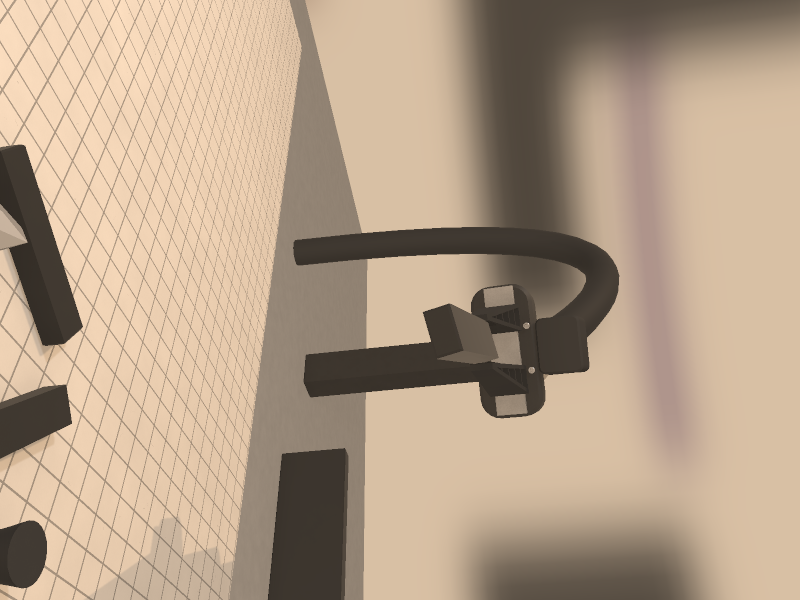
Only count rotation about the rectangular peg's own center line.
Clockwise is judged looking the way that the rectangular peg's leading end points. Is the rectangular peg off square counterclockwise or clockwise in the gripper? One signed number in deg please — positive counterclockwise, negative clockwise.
-11
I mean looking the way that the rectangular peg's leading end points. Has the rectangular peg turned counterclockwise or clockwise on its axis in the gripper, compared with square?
Clockwise
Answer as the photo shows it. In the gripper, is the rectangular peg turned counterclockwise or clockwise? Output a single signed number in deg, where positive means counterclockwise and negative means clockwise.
11
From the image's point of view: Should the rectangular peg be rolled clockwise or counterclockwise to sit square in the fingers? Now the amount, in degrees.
11 deg clockwise
